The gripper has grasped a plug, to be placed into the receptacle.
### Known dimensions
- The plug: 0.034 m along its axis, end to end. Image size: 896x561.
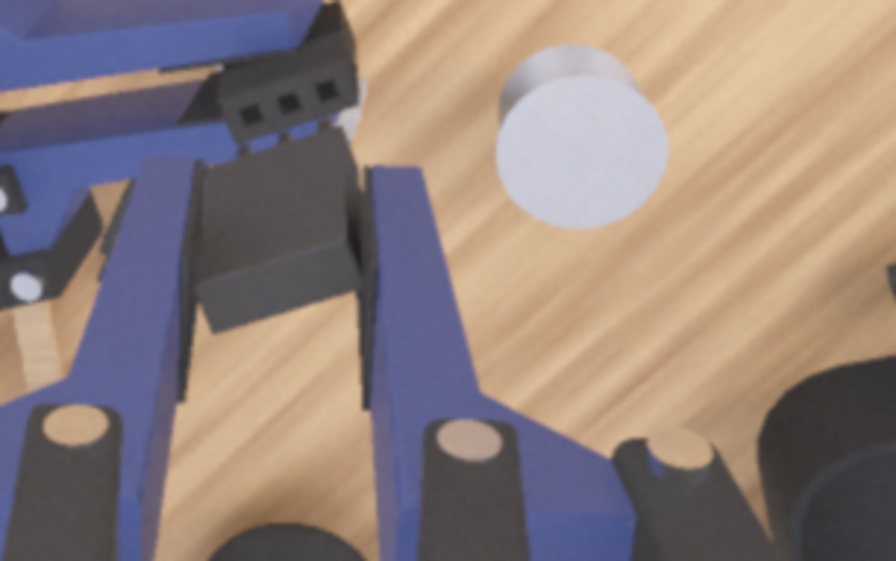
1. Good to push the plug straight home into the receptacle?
Yes. It's lined up and straight, so slide it straight in.
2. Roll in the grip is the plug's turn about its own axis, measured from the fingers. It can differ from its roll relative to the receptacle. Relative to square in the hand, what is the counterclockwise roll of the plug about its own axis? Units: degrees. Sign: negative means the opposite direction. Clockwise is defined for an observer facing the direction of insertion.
22
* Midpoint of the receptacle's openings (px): (288, 104)
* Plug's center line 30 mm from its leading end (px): (279, 267)
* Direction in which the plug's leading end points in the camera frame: [0.01, -0.30, 0.96]
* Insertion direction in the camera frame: [0.01, -0.30, 0.96]
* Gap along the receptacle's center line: 10 mm
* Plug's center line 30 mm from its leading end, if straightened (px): (280, 267)
